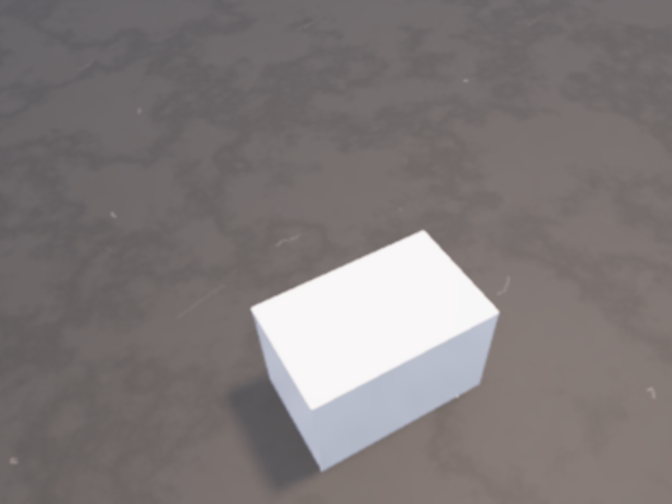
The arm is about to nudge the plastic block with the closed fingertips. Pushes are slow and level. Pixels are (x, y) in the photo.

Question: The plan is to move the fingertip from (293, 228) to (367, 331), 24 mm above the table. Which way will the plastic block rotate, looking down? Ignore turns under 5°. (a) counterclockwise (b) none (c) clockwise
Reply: b
